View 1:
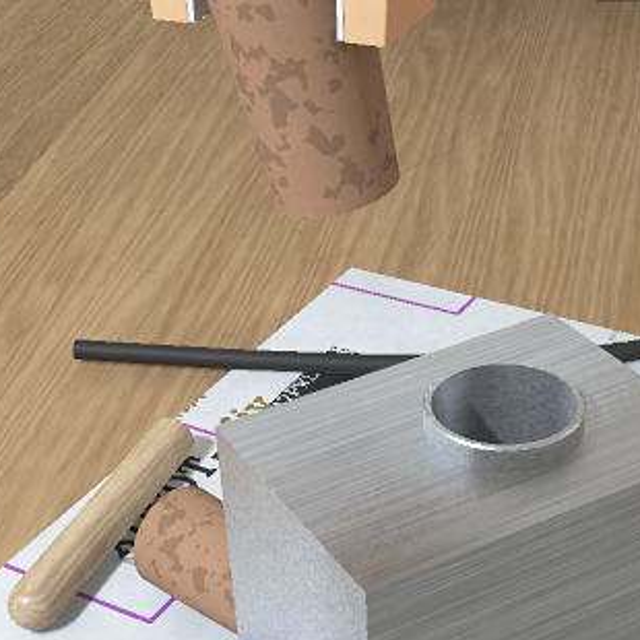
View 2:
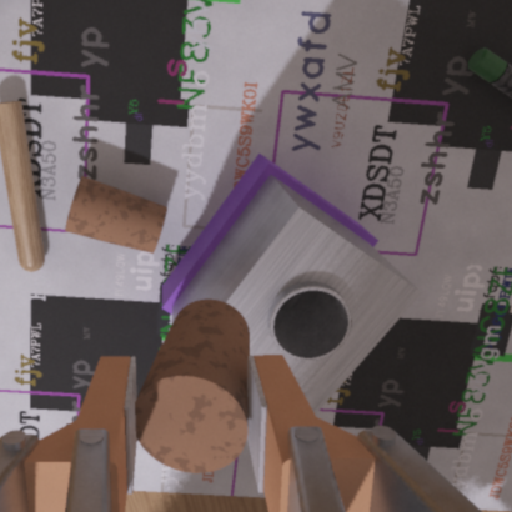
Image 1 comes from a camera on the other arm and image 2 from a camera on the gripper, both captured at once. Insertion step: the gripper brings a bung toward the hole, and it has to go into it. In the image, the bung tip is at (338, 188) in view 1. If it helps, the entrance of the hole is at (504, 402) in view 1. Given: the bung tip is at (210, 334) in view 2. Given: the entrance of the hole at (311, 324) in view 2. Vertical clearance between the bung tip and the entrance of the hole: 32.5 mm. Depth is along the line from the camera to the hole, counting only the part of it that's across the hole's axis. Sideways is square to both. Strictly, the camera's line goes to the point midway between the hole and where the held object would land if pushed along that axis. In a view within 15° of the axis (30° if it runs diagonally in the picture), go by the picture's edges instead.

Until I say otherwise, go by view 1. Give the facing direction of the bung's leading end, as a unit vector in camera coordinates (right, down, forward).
[0.24, 0.79, 0.56]

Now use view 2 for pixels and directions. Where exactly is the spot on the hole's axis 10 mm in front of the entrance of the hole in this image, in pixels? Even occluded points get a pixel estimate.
(317, 337)

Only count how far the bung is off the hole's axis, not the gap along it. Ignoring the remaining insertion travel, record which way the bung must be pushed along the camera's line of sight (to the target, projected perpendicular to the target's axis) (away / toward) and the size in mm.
Away, 25.9 mm

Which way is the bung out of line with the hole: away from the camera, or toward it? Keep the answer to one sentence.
It is out of line toward the camera.

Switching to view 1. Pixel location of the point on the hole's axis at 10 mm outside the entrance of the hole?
(505, 358)

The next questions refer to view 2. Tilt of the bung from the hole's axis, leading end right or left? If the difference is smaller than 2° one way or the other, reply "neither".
right

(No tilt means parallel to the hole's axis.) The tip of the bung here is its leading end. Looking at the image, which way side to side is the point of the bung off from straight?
Right

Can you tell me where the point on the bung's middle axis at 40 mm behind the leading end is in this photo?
(192, 412)

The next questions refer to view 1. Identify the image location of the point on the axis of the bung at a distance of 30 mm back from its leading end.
(300, 41)

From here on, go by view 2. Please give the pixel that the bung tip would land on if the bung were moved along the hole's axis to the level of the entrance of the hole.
(204, 294)

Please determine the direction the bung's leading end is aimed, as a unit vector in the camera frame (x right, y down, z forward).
[0.18, -0.35, 0.92]

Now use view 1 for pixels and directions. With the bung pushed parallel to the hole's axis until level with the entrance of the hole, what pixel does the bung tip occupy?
(344, 331)

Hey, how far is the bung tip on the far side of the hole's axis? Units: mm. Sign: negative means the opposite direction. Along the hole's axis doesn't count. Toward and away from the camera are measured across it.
28.0

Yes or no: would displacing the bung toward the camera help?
Yes

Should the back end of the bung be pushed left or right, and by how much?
Right, 11°

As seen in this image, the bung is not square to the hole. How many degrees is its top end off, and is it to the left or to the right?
11 degrees, to the left
